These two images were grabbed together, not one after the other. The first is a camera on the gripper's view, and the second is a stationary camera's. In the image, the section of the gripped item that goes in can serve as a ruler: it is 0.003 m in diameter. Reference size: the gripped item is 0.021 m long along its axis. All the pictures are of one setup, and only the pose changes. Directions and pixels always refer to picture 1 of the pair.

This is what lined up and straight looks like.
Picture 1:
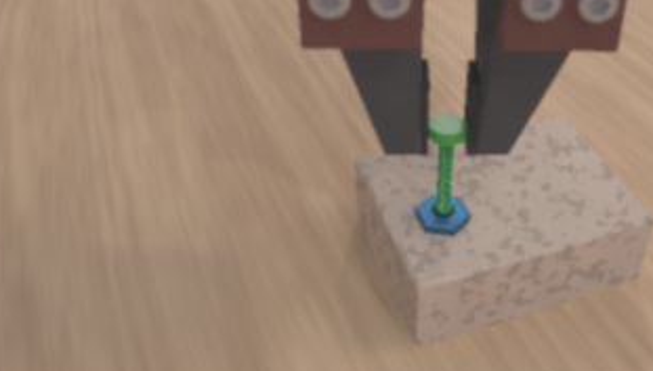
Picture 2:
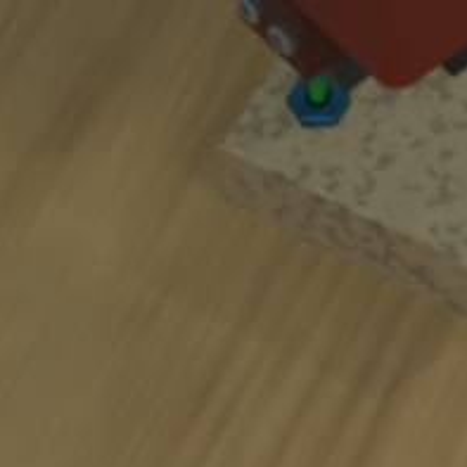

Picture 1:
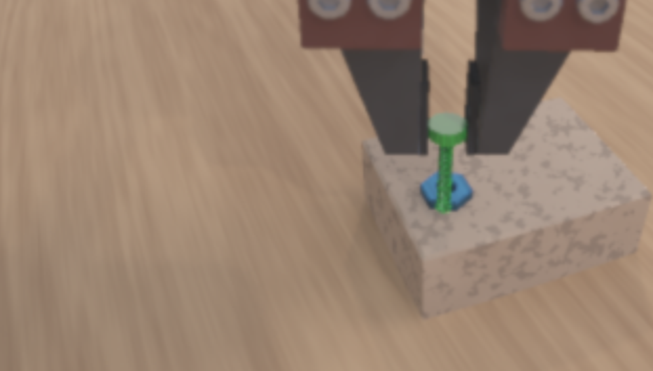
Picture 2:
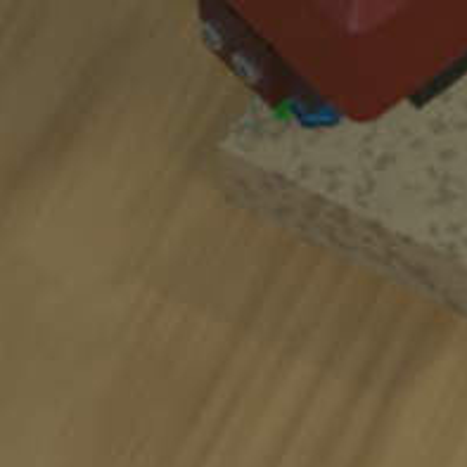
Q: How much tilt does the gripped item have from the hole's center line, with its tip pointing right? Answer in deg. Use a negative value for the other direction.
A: -1
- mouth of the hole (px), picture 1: [446, 186]
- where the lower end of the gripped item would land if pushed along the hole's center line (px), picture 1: [443, 209]
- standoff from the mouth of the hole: 0 mm

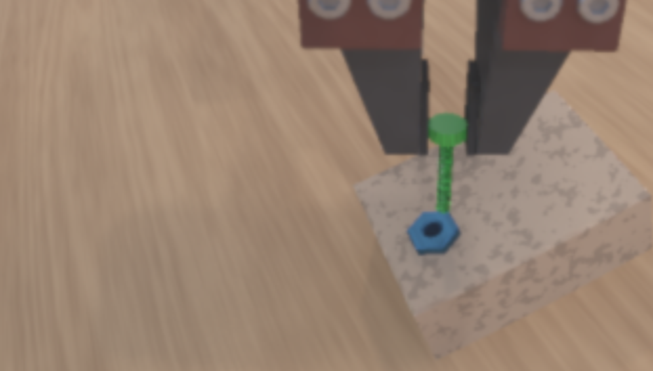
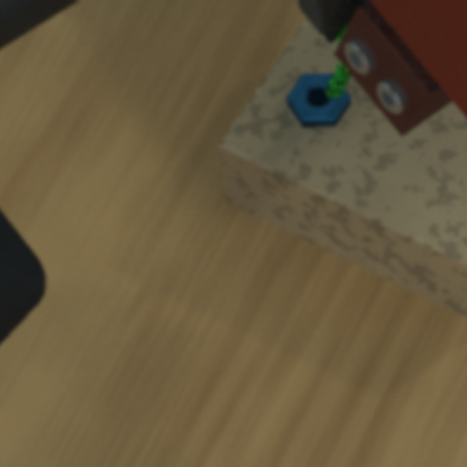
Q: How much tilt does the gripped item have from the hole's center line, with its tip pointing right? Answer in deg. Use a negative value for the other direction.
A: -17
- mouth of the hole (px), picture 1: [431, 228]
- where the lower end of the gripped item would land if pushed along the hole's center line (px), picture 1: [448, 222]
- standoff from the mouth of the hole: 4 mm

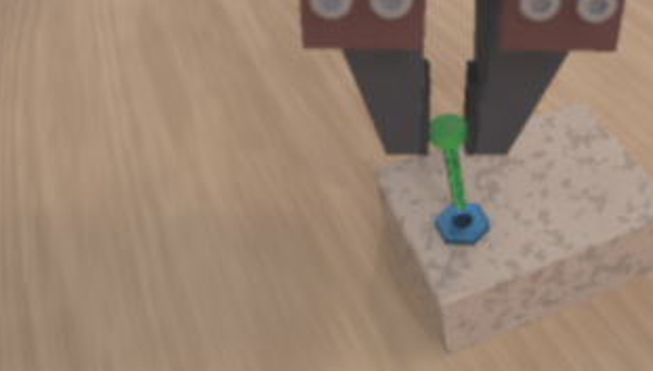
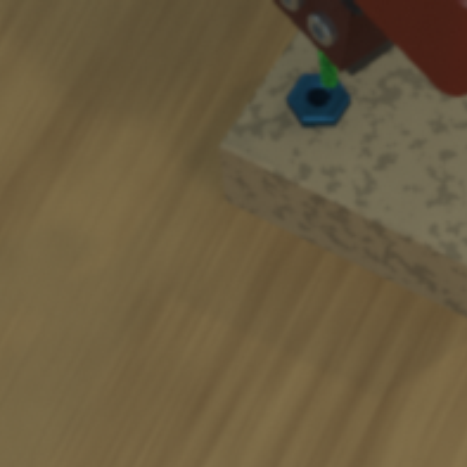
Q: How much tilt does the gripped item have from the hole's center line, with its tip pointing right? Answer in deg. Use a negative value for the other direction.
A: 3
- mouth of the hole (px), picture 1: [462, 219]
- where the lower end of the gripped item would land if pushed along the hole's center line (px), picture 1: [460, 208]
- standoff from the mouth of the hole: 1 mm
